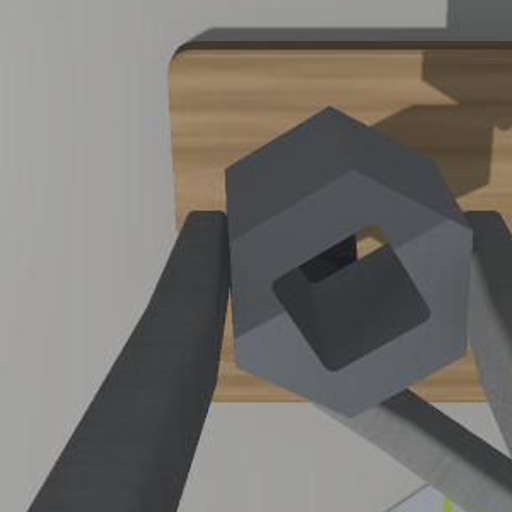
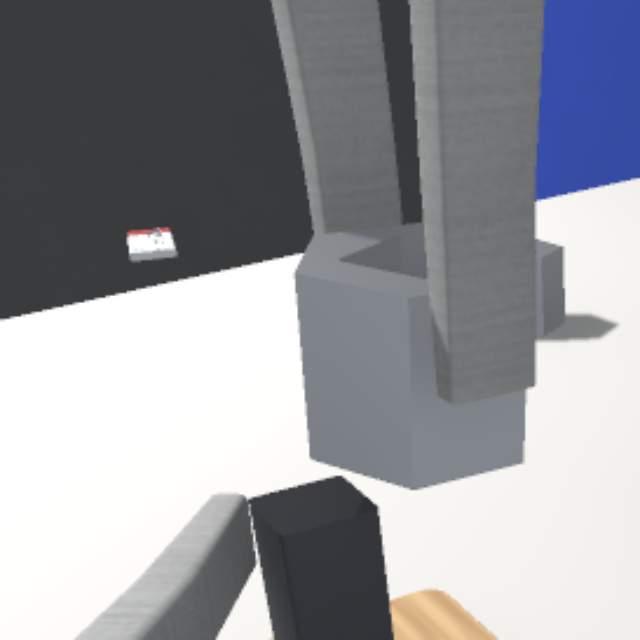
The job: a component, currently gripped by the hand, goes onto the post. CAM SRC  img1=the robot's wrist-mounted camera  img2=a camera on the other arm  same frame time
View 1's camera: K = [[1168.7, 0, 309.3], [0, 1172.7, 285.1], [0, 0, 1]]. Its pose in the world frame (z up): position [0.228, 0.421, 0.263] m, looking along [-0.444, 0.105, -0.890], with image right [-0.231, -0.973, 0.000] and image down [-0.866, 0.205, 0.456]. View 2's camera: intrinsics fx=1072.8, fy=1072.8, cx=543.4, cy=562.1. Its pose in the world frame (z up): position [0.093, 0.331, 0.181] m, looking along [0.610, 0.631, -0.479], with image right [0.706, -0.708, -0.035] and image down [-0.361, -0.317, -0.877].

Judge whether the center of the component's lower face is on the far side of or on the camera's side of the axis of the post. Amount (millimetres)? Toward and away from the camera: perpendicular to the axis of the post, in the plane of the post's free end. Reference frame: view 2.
far side, 3 mm
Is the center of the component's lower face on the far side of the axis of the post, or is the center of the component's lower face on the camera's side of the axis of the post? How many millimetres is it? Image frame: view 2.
far side, 3 mm
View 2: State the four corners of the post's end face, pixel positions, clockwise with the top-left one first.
[246, 498], [340, 474], [380, 508], [280, 536]
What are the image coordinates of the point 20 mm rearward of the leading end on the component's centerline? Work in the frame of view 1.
[349, 289]
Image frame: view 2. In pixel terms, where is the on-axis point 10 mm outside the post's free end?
[301, 428]
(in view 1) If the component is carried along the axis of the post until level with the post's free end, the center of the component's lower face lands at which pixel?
[329, 200]
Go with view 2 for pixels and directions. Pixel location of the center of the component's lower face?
[421, 436]
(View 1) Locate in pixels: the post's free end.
[310, 299]
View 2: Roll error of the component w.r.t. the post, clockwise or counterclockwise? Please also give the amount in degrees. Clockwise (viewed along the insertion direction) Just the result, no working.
counterclockwise, 31 deg
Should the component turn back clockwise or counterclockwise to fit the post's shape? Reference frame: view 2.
clockwise
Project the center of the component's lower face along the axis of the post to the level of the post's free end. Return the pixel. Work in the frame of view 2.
[425, 482]
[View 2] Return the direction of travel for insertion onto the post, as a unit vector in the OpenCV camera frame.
[0.03, 0.88, 0.48]
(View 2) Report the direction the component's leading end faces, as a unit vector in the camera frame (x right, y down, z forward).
[-0.04, 0.85, 0.53]
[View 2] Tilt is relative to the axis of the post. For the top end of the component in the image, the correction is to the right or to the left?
left
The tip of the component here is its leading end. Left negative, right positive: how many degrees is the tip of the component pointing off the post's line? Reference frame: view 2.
-3°
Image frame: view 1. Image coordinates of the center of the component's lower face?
[329, 220]
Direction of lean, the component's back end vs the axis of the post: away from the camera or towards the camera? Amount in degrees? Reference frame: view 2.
towards, 4 deg
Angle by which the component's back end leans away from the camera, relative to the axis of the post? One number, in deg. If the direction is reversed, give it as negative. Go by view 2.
-4
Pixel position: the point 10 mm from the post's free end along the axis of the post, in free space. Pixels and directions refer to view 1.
[310, 336]
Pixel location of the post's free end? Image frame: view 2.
[312, 503]
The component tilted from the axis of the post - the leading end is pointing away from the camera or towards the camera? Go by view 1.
away
